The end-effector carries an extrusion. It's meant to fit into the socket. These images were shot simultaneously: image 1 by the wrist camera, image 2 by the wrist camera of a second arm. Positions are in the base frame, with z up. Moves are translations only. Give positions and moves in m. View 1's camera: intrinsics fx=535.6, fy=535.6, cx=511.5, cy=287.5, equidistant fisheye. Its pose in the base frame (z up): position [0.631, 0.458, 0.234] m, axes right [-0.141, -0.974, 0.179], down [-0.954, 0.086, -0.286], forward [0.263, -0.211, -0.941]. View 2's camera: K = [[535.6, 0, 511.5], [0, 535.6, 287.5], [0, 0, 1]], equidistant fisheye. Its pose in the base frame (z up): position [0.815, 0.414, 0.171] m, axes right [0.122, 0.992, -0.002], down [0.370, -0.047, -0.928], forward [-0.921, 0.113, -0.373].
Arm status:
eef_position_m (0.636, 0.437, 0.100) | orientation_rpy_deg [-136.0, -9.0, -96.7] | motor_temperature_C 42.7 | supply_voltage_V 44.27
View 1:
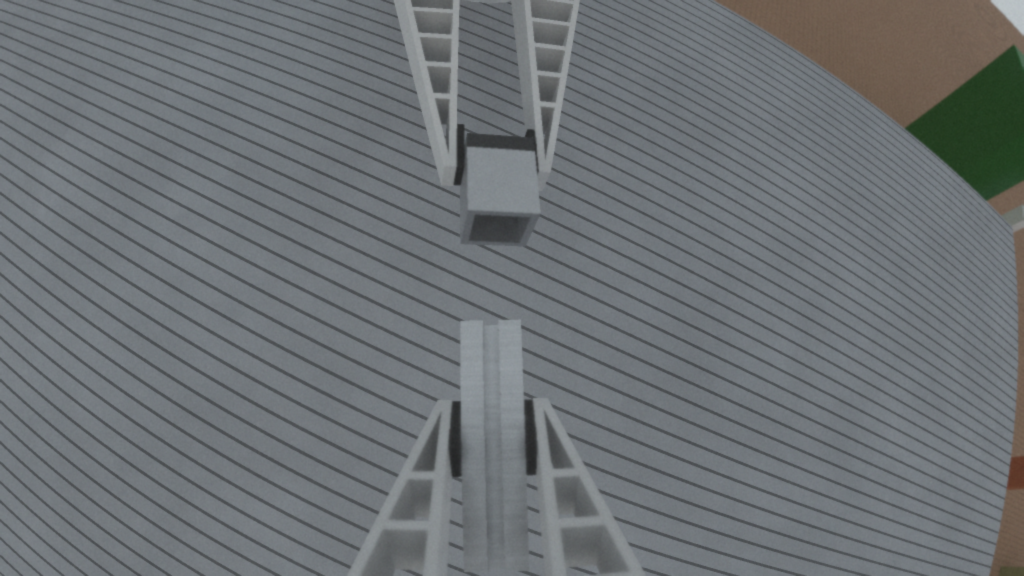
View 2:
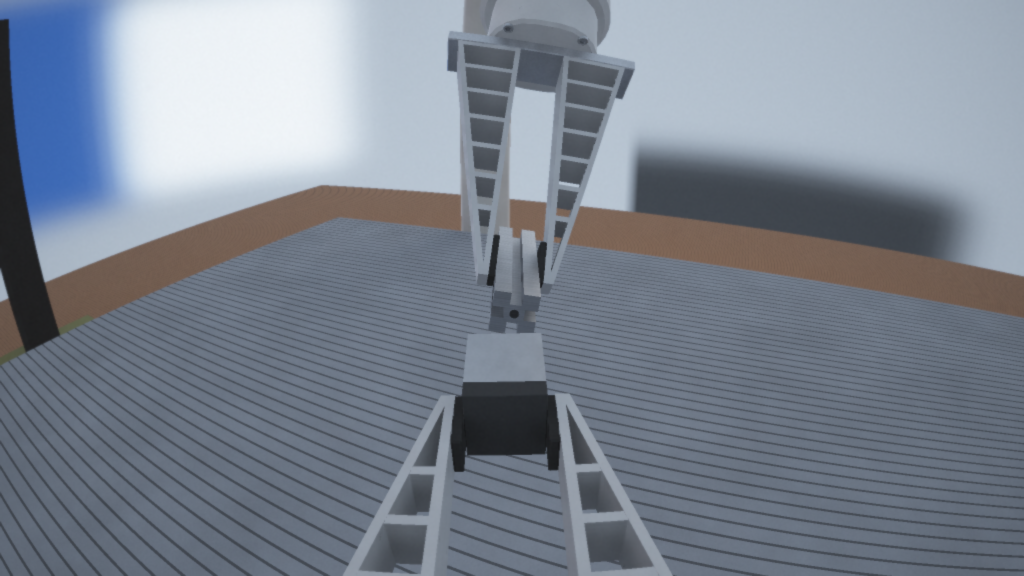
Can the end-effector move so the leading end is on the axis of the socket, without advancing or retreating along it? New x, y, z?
(0.636, 0.434, 0.101)
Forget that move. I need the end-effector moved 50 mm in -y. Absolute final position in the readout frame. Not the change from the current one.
(0.636, 0.387, 0.100)
